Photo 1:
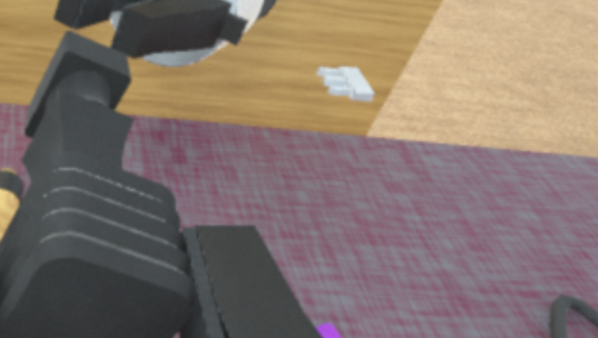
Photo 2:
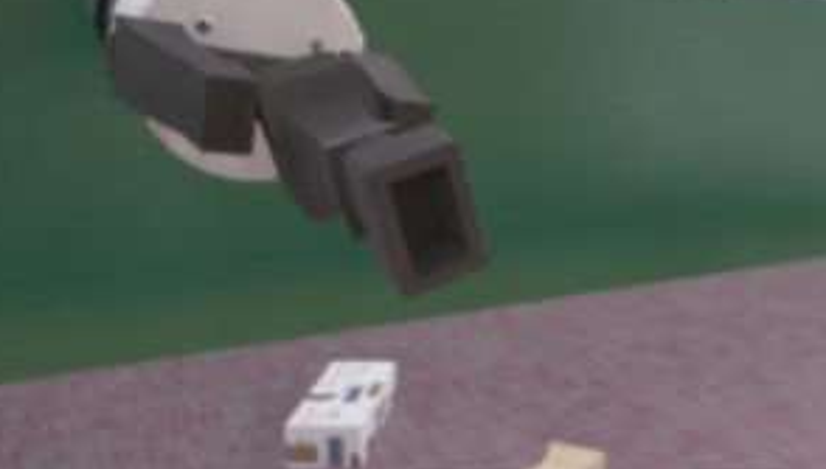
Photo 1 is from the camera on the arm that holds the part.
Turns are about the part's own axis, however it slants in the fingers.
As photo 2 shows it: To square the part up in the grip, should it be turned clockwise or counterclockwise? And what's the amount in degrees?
clockwise, 25°
